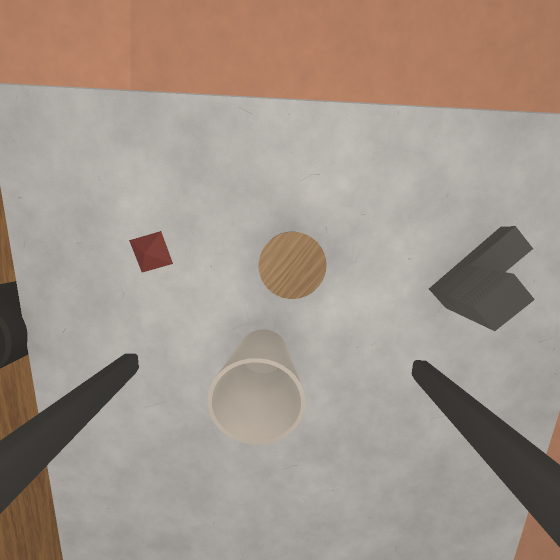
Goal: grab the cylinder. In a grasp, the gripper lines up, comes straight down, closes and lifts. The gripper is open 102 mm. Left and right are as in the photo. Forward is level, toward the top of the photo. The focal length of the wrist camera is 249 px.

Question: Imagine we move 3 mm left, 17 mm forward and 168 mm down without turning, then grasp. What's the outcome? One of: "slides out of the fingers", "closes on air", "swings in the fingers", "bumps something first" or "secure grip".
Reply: secure grip

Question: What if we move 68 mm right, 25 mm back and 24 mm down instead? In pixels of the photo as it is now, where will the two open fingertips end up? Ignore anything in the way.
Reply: [310, 382] and [518, 387]

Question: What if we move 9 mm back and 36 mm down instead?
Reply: [178, 341] and [374, 346]

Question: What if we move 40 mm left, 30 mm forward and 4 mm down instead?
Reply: [24, 280] and [306, 288]
